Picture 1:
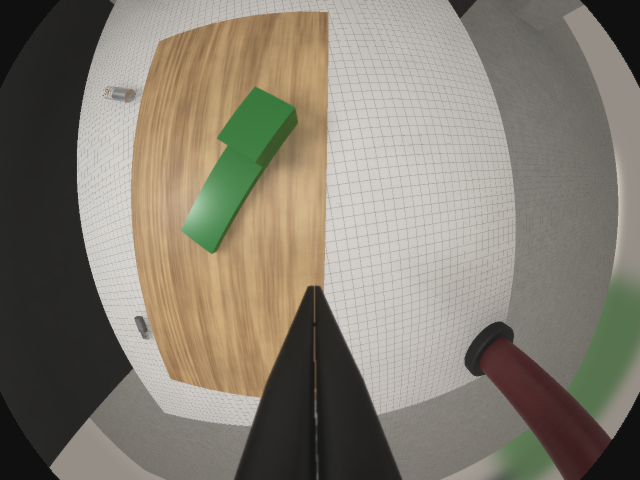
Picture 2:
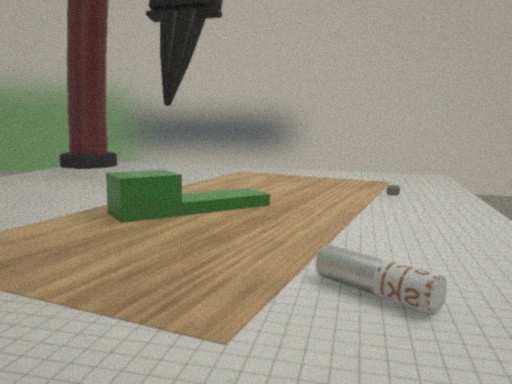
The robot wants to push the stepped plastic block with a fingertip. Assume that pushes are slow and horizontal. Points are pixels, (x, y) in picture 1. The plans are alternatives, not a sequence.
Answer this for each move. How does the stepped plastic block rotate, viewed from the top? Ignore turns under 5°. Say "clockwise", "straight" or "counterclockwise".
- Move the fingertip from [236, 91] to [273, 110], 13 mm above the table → clockwise
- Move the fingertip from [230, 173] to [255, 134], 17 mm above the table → straight
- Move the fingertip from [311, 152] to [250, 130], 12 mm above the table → counterclockwise
